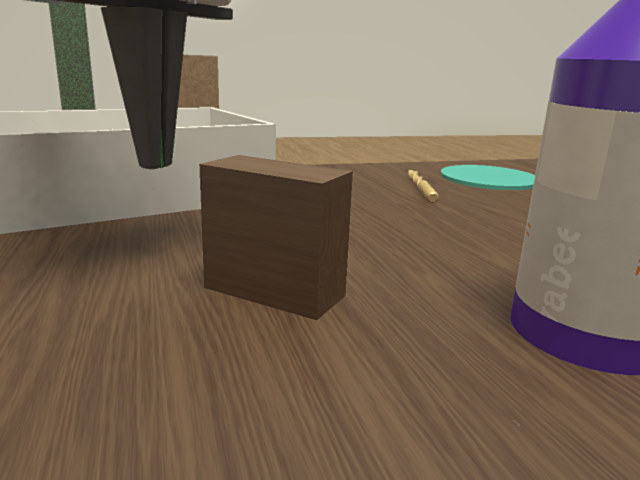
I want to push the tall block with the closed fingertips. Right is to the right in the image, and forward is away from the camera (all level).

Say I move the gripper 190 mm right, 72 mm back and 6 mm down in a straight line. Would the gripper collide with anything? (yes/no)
yes
